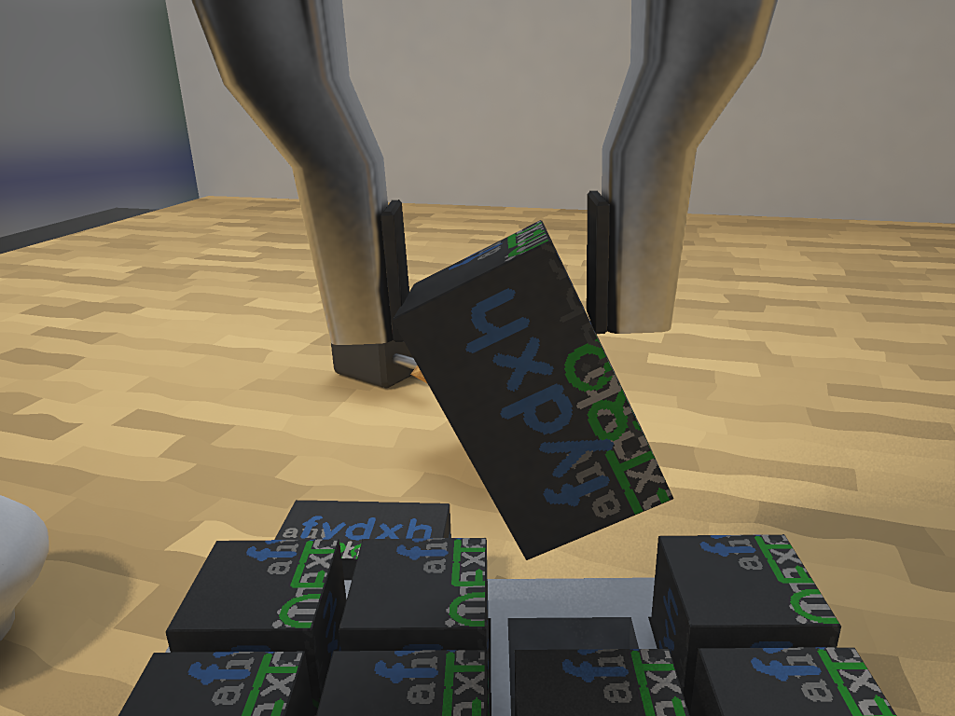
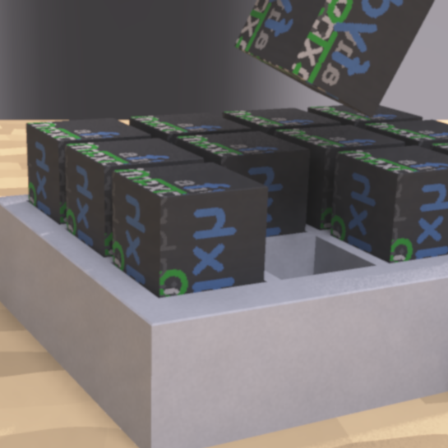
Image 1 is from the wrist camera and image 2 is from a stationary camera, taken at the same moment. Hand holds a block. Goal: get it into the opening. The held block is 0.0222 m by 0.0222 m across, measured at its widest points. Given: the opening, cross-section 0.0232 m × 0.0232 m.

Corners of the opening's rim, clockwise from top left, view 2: (224, 247), (315, 235), (377, 265), (281, 279)
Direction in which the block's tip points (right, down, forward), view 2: [-0.46, 0.87, 0.18]
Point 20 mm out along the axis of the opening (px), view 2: (305, 162)
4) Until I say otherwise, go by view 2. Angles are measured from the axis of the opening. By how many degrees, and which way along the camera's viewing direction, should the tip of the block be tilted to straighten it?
10° away from the camera
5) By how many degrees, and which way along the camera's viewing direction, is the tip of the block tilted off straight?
10° toward the camera
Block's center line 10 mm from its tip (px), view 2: (326, 36)
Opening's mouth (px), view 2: (299, 256)
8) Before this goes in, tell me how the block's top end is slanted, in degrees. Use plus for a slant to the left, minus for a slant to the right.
-25°
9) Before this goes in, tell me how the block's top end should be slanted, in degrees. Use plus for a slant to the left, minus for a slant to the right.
+25°
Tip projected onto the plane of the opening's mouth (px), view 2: (292, 255)
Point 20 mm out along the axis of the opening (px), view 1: (579, 572)
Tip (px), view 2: (302, 82)
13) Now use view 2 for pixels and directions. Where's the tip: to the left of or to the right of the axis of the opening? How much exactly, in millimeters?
1 mm left
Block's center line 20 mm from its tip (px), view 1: (533, 382)
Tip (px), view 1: (590, 492)
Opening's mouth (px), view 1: (576, 665)
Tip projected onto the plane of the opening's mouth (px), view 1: (582, 670)
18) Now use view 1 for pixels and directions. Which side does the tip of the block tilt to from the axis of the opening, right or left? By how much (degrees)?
26° right
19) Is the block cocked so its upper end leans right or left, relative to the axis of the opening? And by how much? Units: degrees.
26° left
